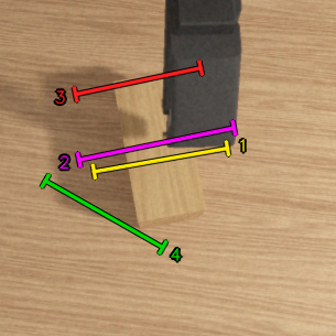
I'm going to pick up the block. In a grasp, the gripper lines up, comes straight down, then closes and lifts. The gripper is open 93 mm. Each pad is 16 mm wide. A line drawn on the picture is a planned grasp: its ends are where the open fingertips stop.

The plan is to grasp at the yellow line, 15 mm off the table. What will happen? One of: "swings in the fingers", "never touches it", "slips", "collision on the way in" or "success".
success
